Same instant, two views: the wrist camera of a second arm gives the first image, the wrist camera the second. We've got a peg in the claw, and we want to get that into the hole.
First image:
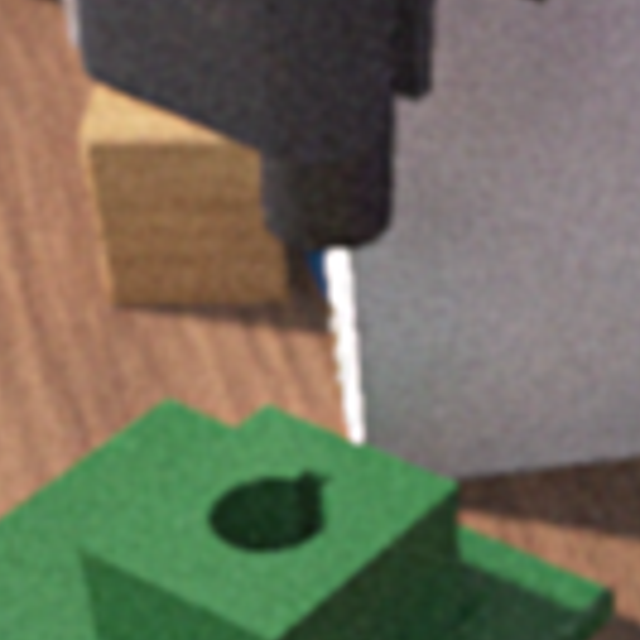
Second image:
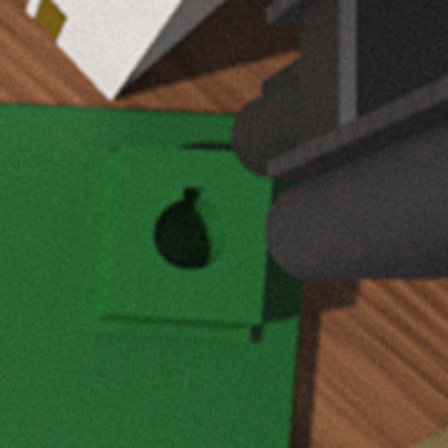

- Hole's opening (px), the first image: (269, 514)
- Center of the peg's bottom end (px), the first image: (327, 214)
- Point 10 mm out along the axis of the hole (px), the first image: (257, 413)
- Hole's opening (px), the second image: (190, 234)
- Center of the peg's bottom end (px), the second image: (272, 136)
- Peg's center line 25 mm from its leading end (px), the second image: (394, 72)
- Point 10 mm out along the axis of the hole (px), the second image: (211, 221)
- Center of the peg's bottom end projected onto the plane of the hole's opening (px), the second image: (211, 180)
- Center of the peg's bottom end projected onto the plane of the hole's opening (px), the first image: (349, 476)
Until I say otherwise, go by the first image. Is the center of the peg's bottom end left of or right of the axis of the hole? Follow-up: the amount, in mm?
Right, 7.0 mm
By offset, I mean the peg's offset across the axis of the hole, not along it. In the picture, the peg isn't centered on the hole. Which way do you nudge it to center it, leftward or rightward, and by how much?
Leftward, 7.0 mm
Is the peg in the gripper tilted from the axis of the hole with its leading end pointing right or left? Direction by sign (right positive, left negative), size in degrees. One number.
-5
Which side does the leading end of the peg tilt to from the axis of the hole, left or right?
Left
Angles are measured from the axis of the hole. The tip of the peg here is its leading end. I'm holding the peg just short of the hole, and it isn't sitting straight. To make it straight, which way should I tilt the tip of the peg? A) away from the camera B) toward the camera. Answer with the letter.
B
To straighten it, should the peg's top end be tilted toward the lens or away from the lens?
Away from the lens, 5 degrees.
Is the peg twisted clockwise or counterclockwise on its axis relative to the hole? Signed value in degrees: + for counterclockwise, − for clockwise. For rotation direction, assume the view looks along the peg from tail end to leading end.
5
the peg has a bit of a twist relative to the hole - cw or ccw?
ccw
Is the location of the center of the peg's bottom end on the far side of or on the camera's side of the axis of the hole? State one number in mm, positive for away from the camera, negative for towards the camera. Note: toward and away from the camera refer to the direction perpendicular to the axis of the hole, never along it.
4.2
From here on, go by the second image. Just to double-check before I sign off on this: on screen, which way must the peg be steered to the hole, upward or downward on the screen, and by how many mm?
Downward, 7.6 mm
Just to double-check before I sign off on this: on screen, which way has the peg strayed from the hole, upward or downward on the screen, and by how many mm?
Upward, 7.6 mm
